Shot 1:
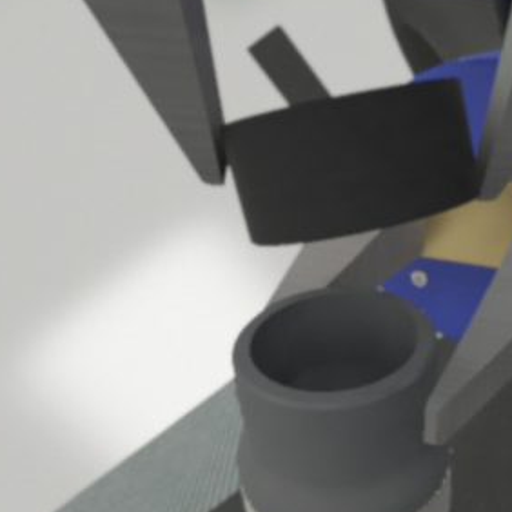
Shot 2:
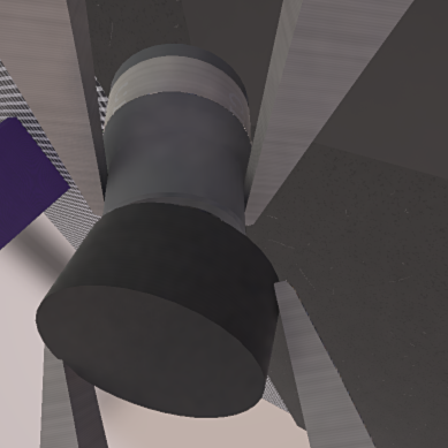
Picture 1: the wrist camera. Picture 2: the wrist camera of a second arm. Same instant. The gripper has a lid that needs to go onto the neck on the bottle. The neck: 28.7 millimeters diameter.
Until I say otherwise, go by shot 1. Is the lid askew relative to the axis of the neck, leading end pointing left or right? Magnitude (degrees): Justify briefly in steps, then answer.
Leading end at (367, 216)
10 mm back along its center line: (351, 145)
If it were straight, that would be at (363, 147)
The difference has a component of 11.4 px left
At about 7.47 px/mm, that's 11.4 / 7.47 = 1.5 mm
Its rear end leans asin(1.5 / 10) = 9° that way, so its leading end points right
So: Right, 9°

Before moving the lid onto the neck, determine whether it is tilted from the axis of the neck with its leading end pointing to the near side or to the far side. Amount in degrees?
Near side, 19°

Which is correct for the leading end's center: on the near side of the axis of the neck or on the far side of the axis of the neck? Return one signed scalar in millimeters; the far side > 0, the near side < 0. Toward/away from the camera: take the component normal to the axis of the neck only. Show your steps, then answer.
Shot 1: leading end at (367, 216), neck at (335, 337)
Shot 2: leading end at (182, 282), neck at (174, 240)
Let g be the gap along the axis, d the offset away from shot 1's camera, and s the offset to the right in shot 1
s ≈ 5.8 mm
In shot 1 it looks 16.3 mm out along the axis: 0.82 g + 0.58 d - 0.02 s = 16.3
In shot 2 it looks 6.9 mm out along the axis: 0.85 g - 0.47 d - 0.24 s = 6.9
Solving: g = 14.3 mm, d = 8.1 mm
So: 8.1

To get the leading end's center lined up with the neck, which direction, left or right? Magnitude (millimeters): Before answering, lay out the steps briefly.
Leading end at (367, 216), neck at (335, 337)
Gap along the axis ≈ 14.3 mm
Pushed straight on, it lands at (372, 302)
Its miss has a component of 39.6 px right
Scale that way ≈ 6.87 px/mm
Offset = 39.6 / 6.87 = 5.8 mm
So: Left, 5.8 mm
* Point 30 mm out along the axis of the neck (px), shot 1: (314, 126)
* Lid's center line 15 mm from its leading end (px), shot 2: (150, 361)
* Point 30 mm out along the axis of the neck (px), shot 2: (168, 391)
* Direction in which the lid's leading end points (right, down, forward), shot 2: [0.23, -0.74, 0.64]
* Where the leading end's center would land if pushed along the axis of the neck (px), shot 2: (184, 211)
